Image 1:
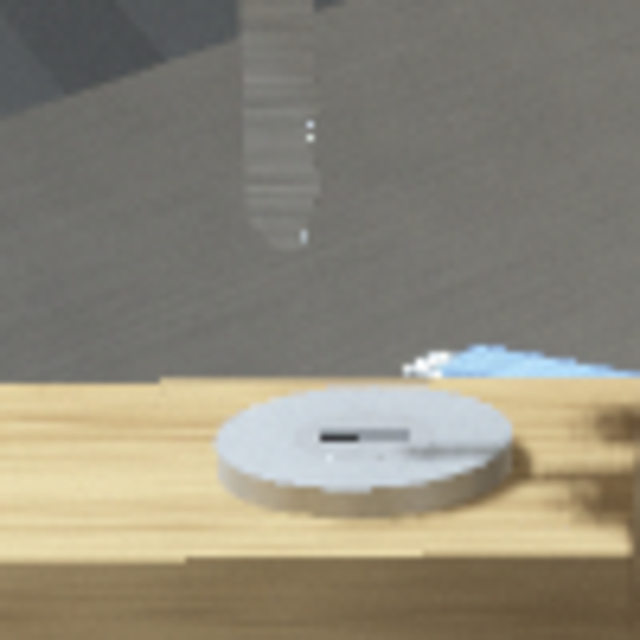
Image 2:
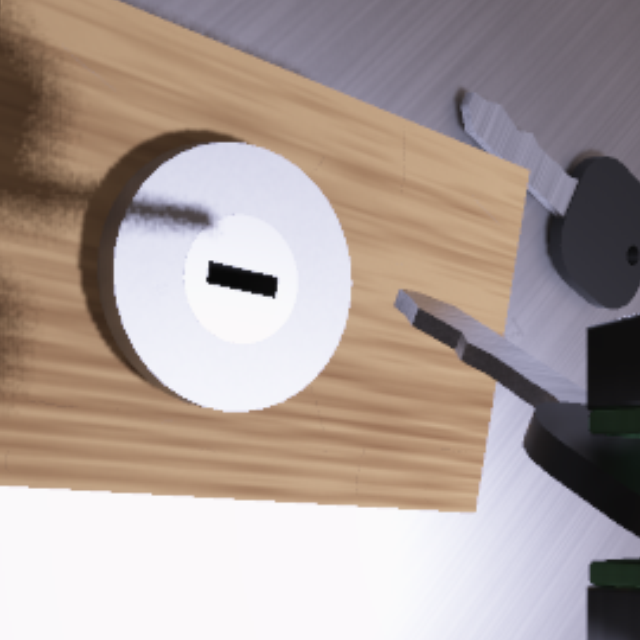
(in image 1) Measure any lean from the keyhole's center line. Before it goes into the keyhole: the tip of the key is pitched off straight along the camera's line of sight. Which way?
Toward the lens
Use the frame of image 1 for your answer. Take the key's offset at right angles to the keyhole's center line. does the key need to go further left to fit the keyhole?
no
